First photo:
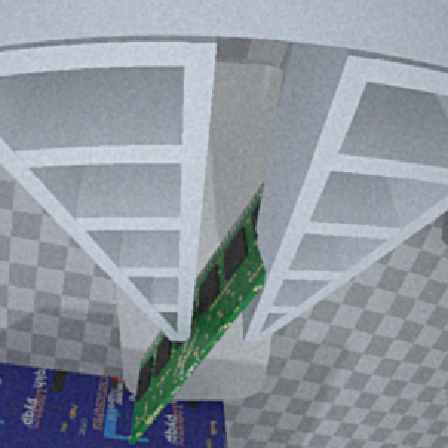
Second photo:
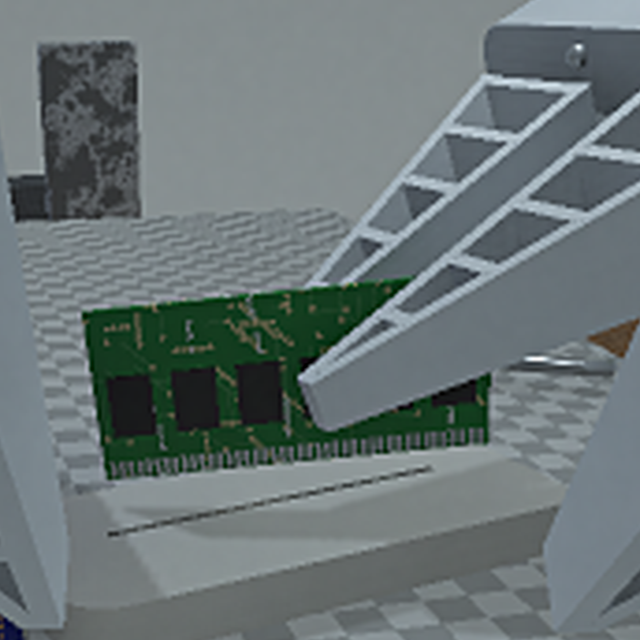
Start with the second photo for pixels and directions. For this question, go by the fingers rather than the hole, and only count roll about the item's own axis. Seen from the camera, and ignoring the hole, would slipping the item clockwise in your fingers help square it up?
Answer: No
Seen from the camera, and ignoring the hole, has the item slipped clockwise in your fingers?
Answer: Yes
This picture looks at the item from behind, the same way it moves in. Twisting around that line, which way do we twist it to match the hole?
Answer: Counterclockwise.
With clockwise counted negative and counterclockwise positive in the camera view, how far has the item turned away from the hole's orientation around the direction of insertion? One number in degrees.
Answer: -27°
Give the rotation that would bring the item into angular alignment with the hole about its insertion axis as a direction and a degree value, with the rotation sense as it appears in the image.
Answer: anticlockwise 27 deg
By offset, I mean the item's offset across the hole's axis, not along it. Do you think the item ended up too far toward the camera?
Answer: Yes
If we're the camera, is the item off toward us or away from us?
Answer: toward us
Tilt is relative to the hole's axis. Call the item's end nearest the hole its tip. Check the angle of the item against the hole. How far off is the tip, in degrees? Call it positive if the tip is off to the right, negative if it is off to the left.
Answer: +6°
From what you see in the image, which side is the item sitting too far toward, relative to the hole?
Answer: The right
